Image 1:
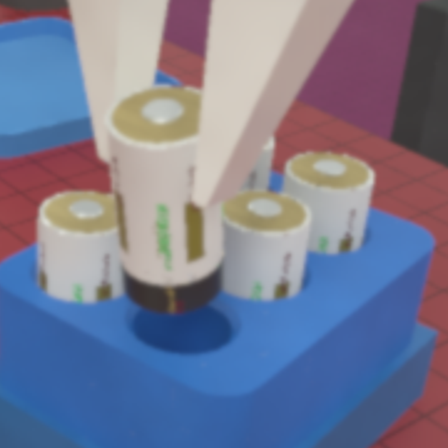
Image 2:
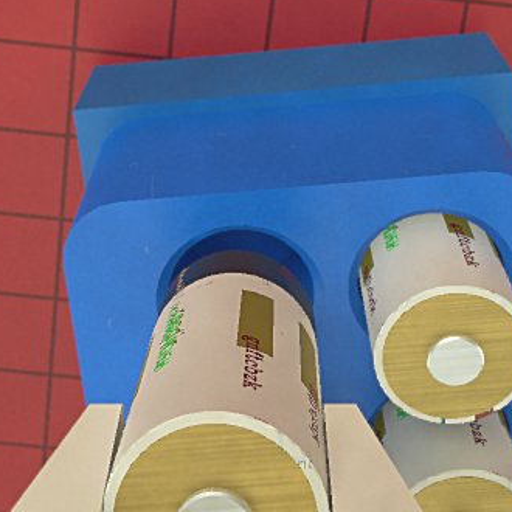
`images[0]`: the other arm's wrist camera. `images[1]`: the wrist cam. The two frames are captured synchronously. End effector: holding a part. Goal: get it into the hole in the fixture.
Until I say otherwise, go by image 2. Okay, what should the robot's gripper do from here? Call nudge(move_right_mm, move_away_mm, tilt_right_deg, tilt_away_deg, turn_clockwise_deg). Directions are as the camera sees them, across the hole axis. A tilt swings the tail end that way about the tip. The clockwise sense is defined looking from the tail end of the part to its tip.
nudge(0.6, 5.7, 2, 11, 0)
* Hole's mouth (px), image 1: (182, 320)
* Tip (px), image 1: (173, 281)
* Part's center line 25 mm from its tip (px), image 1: (168, 202)
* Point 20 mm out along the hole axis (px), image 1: (188, 256)
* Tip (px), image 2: (236, 325)
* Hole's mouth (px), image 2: (240, 301)
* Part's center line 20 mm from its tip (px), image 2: (230, 388)
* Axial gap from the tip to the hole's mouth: 14.9 mm
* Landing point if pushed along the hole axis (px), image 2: (239, 274)
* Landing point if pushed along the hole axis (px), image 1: (169, 328)
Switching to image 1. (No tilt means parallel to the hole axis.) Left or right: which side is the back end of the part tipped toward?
Left
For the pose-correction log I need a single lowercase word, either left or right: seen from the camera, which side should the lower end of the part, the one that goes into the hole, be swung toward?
left
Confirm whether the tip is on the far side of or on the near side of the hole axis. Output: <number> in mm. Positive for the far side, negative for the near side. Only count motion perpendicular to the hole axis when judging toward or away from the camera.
-4.6
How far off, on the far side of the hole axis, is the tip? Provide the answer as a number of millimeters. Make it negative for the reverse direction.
-4.6
